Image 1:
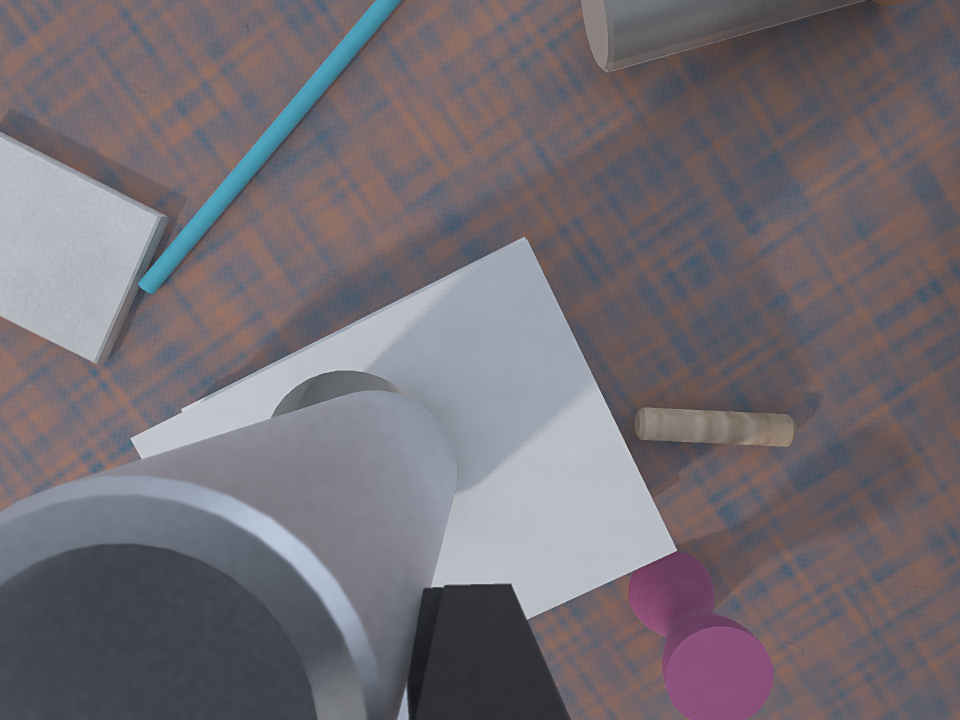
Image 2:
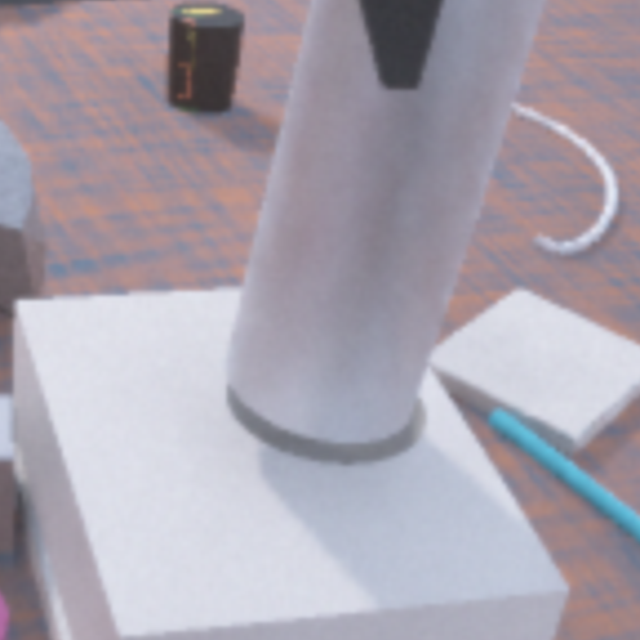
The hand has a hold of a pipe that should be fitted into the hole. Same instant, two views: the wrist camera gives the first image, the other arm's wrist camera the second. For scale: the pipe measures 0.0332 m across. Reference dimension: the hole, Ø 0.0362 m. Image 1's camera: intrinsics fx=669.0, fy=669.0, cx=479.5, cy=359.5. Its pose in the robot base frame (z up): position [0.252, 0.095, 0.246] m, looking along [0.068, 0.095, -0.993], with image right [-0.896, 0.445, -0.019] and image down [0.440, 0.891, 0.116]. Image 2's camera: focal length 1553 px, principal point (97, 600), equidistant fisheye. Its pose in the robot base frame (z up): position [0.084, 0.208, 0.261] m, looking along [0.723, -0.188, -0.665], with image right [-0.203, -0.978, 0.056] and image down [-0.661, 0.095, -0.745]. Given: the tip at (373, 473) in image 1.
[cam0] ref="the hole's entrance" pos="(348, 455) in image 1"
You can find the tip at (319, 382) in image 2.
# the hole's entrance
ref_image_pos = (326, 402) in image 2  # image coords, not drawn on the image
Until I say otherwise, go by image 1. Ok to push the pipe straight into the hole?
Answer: No. Swing the pipe's back end 6° toward the bottom of the picture, pivoting on its tip. Shift the pipe 6.8 mm left and 1.5 mm toward the top of the picture. Then push it straight in.
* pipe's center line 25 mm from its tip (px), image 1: (346, 502)
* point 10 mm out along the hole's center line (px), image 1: (337, 468)
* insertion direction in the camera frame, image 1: [0.02, -0.12, 0.99]
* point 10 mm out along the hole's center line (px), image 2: (335, 355)
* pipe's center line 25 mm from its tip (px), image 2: (355, 257)
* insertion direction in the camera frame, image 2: [-0.06, 0.74, 0.67]
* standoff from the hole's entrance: 8.3 mm
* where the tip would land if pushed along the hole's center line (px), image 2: (312, 422)
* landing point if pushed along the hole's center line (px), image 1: (380, 462)
